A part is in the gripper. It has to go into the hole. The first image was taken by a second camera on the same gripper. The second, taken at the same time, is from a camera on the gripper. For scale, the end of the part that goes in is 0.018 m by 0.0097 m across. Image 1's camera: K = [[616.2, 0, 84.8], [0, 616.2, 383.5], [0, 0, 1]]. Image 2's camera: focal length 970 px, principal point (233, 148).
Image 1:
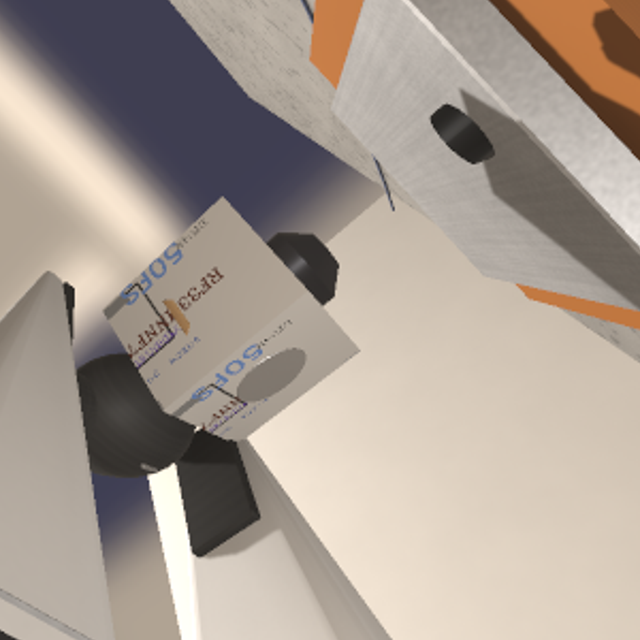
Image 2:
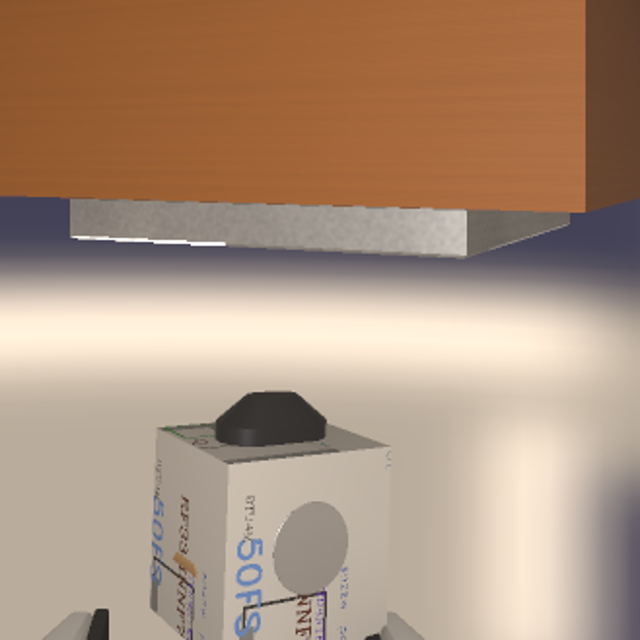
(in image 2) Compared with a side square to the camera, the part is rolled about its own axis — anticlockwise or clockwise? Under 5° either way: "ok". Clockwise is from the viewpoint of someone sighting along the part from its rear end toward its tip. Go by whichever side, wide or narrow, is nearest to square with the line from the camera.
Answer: Clockwise

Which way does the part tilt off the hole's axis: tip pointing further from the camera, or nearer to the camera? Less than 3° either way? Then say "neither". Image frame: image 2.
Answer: neither

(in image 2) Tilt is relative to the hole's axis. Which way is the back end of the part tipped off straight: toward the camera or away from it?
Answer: The back end is tipped toward the camera.

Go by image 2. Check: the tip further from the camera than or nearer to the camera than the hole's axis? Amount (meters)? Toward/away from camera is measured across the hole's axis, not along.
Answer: Nearer, 0.0002 m

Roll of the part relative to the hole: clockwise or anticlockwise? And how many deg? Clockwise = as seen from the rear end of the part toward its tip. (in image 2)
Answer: Anticlockwise, 34°

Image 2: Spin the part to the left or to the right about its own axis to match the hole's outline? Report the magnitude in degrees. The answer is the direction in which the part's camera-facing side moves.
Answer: Right, 34°

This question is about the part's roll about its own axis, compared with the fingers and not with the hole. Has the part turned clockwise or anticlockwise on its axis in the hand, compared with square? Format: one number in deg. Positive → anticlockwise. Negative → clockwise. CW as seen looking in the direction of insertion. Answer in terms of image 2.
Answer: -29

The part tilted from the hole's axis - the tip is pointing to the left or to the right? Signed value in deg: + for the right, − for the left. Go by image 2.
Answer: 1

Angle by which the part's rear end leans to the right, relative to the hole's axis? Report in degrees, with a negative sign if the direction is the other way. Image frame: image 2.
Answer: -1
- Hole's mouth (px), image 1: (460, 135)
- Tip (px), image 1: (326, 249)
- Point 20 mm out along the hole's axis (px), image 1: (345, 232)
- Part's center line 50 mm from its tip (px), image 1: (106, 434)
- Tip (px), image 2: (272, 394)
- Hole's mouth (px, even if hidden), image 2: (274, 237)
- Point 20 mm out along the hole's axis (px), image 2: (272, 368)
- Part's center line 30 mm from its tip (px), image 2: (265, 597)
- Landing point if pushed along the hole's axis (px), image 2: (274, 237)
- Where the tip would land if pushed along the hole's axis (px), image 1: (461, 135)
